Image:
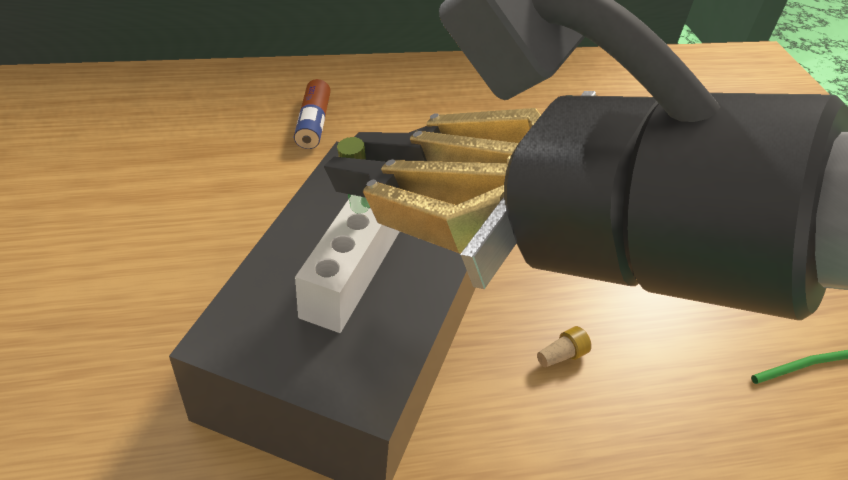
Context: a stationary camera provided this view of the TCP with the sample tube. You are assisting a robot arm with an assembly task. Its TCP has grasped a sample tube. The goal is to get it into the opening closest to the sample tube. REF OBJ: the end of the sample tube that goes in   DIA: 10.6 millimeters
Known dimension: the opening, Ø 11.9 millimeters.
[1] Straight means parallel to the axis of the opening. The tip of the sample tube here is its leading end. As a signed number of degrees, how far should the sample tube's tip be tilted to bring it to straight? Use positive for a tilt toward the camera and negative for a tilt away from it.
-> +2°
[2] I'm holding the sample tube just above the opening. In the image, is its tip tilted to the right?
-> Yes
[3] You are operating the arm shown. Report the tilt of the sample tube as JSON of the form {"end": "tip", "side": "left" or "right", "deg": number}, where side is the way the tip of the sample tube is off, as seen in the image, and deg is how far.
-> {"end": "tip", "side": "right", "deg": 7}
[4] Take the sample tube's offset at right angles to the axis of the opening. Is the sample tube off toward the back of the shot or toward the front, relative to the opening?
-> Toward the back
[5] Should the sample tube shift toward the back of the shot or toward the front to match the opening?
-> Toward the front
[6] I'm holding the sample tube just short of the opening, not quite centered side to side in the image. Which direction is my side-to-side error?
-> Rightward.
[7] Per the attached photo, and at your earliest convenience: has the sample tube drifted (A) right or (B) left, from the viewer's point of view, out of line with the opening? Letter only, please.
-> A
